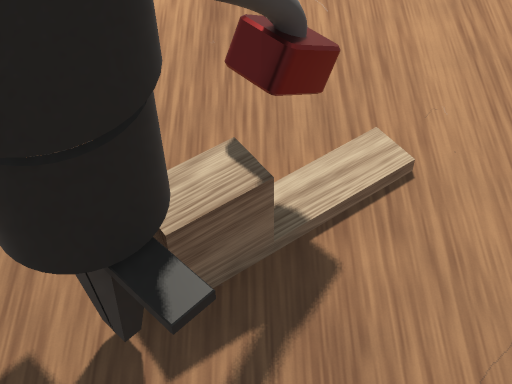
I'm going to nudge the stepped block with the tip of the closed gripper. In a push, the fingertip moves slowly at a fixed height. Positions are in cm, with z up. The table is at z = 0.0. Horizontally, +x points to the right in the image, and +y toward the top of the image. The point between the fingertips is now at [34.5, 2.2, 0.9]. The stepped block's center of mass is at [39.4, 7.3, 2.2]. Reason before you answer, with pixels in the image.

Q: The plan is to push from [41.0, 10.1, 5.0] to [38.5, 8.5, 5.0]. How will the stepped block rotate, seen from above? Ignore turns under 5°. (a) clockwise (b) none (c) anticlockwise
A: Center of mass: [236, 214]
Path: [269, 129] to [213, 154]
Looking along the push, its line passes 1.5 cm right of the center of mass.
Pushing on the right turns it counterclockwise.
Answer: c
